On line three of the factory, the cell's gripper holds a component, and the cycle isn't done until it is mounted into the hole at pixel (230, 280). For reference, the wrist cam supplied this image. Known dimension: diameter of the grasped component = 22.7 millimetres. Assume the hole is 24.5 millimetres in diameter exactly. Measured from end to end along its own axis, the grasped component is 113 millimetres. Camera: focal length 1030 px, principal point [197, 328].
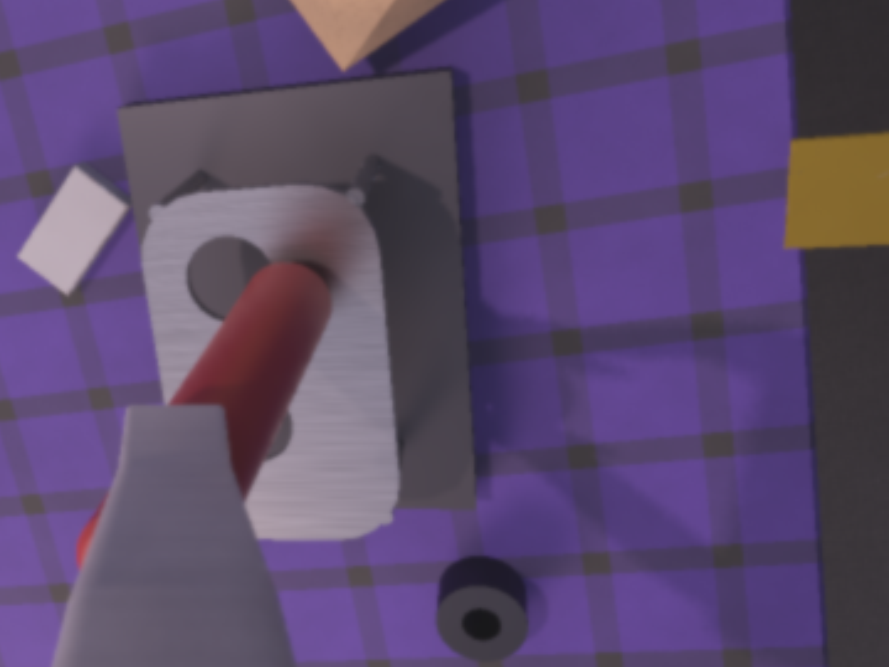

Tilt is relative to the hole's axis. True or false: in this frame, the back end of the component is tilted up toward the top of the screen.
False
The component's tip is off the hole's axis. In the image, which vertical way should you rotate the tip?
Down
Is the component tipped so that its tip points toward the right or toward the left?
Its tip points toward the right.
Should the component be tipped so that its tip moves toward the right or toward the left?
Its tip should move toward the left.
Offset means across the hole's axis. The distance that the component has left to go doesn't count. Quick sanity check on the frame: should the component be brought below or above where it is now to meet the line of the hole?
Above
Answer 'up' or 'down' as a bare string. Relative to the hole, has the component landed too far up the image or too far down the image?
down
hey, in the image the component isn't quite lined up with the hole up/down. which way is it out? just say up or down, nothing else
down
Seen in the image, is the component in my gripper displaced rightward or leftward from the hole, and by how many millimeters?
Rightward, 17.2 mm
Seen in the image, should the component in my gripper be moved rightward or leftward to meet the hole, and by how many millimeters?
Leftward, 17.2 mm
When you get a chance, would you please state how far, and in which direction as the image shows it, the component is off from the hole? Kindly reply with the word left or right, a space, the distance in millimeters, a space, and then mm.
right 17.2 mm
